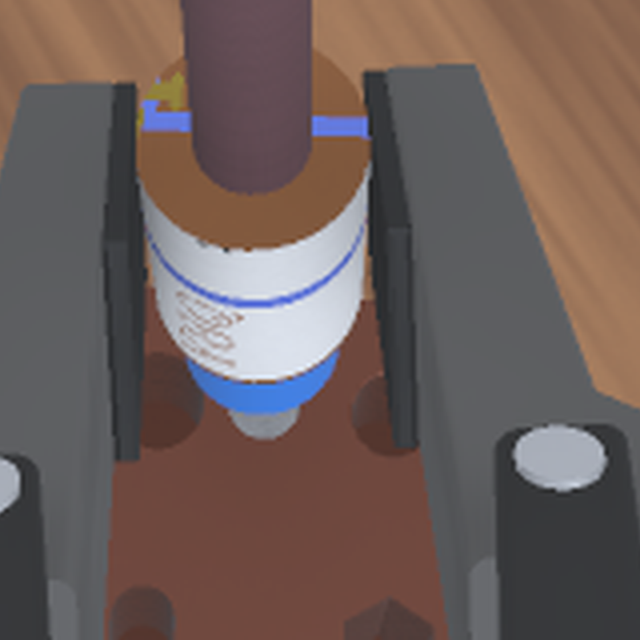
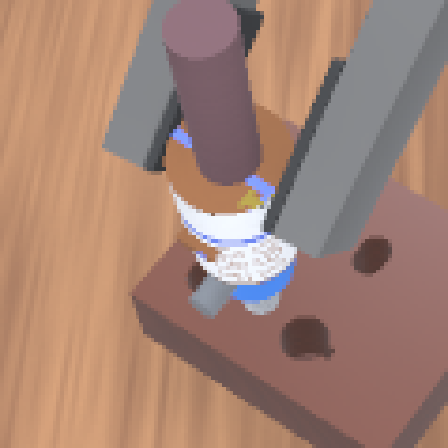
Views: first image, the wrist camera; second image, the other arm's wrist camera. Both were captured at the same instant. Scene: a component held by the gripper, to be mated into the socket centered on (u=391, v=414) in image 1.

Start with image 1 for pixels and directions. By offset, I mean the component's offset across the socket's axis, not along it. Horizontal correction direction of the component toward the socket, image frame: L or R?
R
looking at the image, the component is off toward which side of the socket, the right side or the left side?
the left side
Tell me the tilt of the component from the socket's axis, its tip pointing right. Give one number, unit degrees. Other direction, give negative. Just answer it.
4.3
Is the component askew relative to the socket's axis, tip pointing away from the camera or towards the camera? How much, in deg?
towards, 4.5 degrees
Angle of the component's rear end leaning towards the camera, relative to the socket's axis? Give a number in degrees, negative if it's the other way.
-4.5
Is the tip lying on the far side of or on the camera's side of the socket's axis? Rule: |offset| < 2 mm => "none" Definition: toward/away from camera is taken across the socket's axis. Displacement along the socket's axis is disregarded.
camera's side
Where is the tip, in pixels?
(264, 404)
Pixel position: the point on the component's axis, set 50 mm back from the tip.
(250, 96)
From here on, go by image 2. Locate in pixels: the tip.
(261, 297)
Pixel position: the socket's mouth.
(207, 277)
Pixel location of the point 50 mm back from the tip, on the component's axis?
(223, 132)
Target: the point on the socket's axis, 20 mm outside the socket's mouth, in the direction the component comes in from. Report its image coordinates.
(191, 207)
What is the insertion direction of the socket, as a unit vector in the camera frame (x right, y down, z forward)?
[0.01, 0.47, 0.88]
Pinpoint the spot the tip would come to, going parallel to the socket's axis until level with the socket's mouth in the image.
(262, 306)
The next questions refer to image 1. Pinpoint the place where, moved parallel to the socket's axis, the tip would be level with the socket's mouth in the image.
(263, 415)
